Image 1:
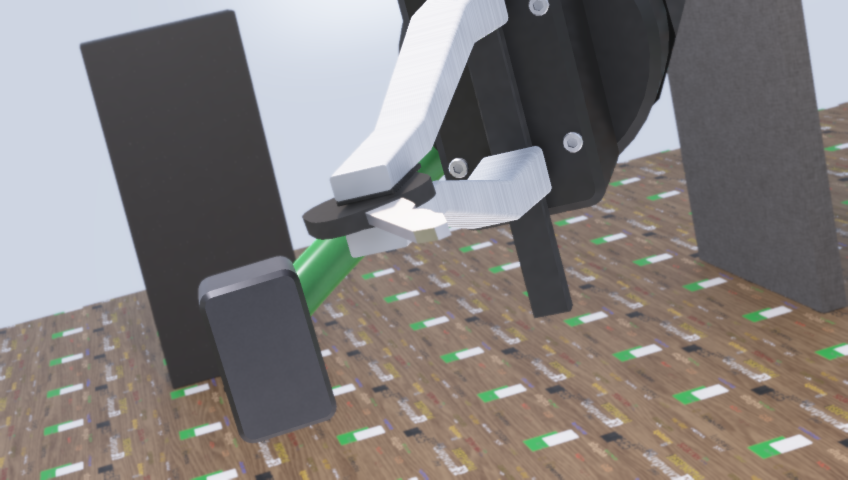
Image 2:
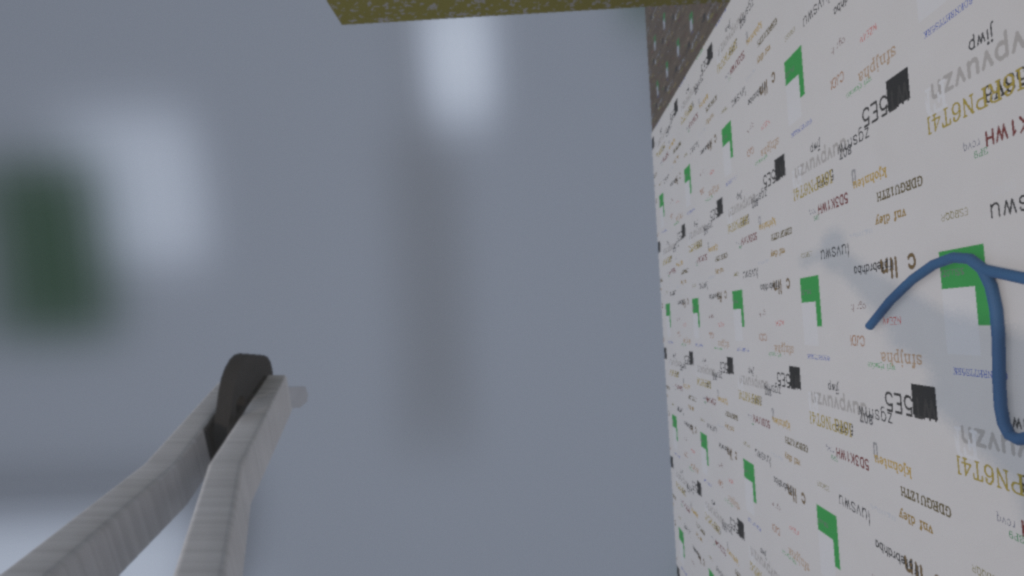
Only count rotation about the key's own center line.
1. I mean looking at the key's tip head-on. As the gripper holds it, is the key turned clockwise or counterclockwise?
Counterclockwise
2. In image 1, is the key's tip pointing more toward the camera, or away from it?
Toward
